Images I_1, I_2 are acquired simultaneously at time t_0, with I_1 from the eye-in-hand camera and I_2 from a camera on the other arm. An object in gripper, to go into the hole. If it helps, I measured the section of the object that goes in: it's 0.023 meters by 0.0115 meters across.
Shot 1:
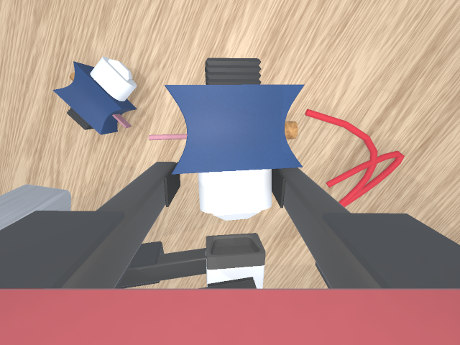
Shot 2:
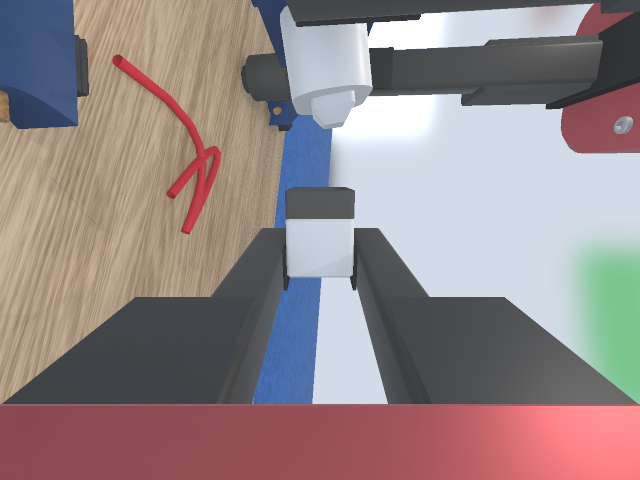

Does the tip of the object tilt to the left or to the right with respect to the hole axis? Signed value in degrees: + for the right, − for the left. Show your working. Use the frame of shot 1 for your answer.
Tip at (236, 217)
50 mm back along its center line: (232, 113)
If it were straight, that would be at (239, 113)
The difference has a component of 6.5 px to the left
At about 2.25 px/mm, that's 6.5 / 2.25 = 2.9 mm
Its back end leans asin(2.9 / 50) = 3° that way, so its tip points to the right
Answer: 3

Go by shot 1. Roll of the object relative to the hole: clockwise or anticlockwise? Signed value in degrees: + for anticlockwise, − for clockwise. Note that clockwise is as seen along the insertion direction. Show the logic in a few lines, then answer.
Across its tip, its midline runs from (224, 218) to (247, 216)
Matched to the hole, that would run from (224, 218) to (247, 216)
So it's rolled about 0°
Answer: 0

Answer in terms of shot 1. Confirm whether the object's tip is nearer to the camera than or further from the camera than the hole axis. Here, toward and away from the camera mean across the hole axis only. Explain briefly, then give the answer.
Shot 1: tip at (236, 217), hole at (234, 244)
Shot 2: tip at (333, 125), hole at (320, 188)
Let g be the gap along the axis, d the offset away from shot 1's camera, and s the offset to the right in shot 1
s ≈ 0.5 mm
In shot 1 it looks 12.6 mm out along the axis: 0.81 g + 0.58 d = 12.6
In shot 2 it looks 4.1 mm across the axis (right is positive): -0.99 d + 0.17 s = 4.1
Solving: g = 18.5 mm, d = -4.1 mm
Answer: nearer

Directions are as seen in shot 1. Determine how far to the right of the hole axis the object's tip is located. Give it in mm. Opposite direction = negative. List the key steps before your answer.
Tip at (236, 217), hole at (234, 244)
Gap along the axis ≈ 18.4 mm
Pushed straight in, it lands at (235, 248)
Its miss has a component of 0.9 px to the right
Scale that way ≈ 1.88 px/mm
Offset = 0.9 / 1.88 = 0.5 mm
Answer: 0.5

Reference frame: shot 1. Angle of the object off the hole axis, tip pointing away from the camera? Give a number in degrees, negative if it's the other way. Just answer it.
-8

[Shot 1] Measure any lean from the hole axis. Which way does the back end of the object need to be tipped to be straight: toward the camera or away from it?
The back end needs to be tipped toward the camera.
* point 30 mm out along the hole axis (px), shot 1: (235, 192)
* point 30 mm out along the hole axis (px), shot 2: (320, 83)
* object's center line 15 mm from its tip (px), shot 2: (326, 70)
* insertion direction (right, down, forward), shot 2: [0.00, 0.98, 0.20]
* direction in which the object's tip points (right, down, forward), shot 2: [0.14, 0.96, 0.24]
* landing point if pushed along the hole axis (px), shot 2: (333, 188)

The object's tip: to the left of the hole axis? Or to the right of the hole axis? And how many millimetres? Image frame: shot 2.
4.1 mm right
